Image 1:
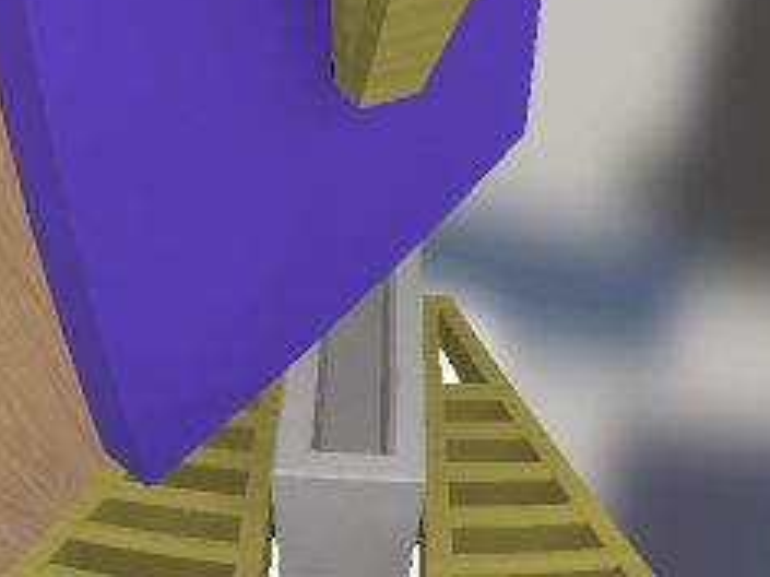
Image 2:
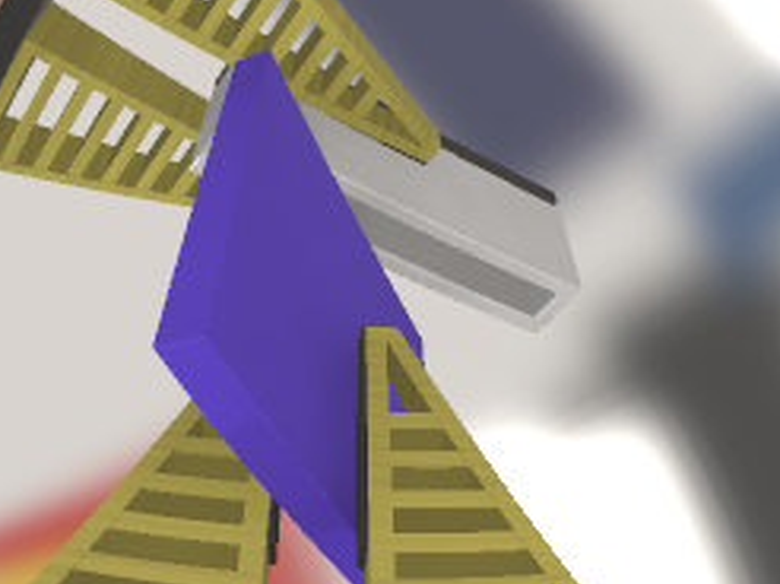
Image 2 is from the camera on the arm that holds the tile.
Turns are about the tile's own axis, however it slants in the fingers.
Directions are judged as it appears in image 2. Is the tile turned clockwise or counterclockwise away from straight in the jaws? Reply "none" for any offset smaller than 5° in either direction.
counterclockwise
